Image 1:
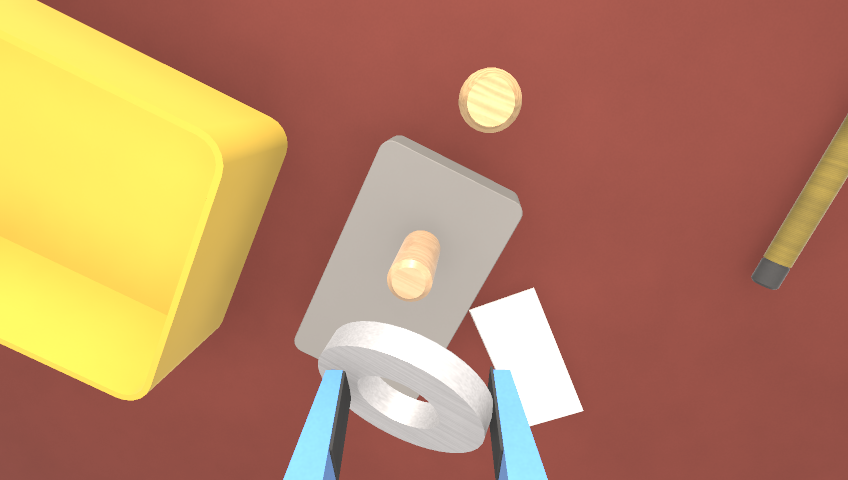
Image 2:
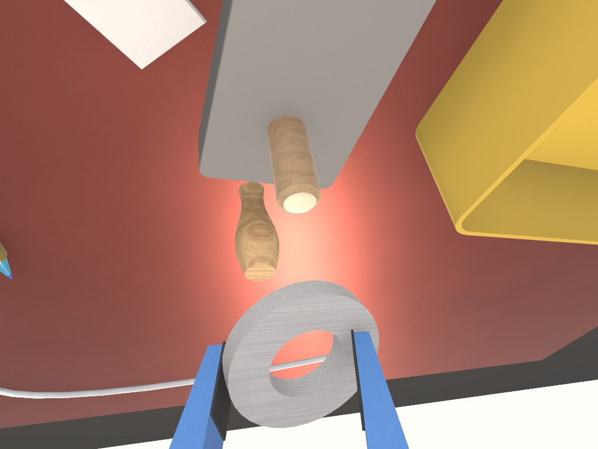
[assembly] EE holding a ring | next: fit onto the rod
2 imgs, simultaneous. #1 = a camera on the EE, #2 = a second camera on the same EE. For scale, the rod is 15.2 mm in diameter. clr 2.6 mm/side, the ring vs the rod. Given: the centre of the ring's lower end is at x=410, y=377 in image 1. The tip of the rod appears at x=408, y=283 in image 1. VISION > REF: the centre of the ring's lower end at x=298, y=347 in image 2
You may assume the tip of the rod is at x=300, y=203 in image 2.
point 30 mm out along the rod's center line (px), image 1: x=392, y=326
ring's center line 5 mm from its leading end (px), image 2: x=305, y=359
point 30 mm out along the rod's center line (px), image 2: x=314, y=282
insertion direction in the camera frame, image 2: [-0.15, -0.80, 0.58]
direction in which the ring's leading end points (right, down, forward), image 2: [-0.36, -0.38, 0.85]
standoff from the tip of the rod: 0.049 m
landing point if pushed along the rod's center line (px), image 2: x=277, y=202
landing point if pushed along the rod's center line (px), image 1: x=431, y=291

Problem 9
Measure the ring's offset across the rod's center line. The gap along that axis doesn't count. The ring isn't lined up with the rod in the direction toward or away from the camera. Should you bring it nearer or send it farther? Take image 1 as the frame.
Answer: Nearer

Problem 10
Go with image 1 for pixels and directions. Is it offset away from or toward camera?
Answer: Away

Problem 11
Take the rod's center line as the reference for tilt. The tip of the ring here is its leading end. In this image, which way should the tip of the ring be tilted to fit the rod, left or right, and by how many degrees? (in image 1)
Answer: Left, 10 degrees

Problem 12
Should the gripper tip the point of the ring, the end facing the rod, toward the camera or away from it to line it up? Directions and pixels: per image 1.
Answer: Away from it

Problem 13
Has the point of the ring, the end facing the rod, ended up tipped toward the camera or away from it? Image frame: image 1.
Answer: Toward the camera

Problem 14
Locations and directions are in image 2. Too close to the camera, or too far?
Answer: Too close.

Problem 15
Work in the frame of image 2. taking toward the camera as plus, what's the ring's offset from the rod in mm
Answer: +2 mm
